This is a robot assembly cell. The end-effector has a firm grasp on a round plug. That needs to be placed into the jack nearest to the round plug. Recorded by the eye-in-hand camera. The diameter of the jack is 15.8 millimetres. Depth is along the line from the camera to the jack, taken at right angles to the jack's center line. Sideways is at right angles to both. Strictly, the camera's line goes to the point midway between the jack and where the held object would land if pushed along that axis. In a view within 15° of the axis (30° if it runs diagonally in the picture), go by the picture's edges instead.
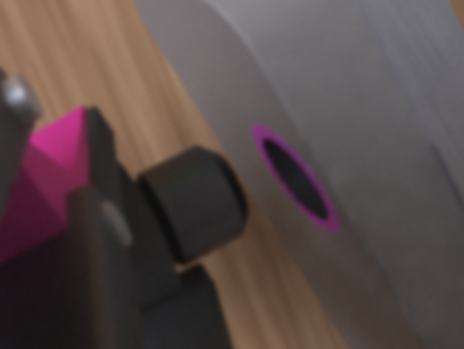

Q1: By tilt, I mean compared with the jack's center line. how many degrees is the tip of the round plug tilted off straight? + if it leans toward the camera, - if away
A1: -4.9°
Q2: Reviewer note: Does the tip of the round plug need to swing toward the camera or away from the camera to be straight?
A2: The tip needs to swing 4.9° toward the camera.
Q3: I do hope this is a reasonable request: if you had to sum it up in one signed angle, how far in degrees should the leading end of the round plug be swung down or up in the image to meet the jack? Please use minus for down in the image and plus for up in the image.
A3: +9.8°
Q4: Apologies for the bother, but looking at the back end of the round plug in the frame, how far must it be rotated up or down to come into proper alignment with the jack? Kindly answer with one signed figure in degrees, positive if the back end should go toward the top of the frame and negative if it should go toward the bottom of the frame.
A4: -9.8°
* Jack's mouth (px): (295, 179)
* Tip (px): (231, 184)
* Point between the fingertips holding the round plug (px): (89, 238)
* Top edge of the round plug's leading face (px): (214, 152)
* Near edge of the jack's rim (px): (306, 172)
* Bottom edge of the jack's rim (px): (327, 220)
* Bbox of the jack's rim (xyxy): [262, 137, 329, 221]
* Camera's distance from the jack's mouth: 12.3 cm
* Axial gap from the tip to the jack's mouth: 8.1 mm
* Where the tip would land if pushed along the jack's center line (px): (273, 151)
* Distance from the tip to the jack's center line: 5.3 mm
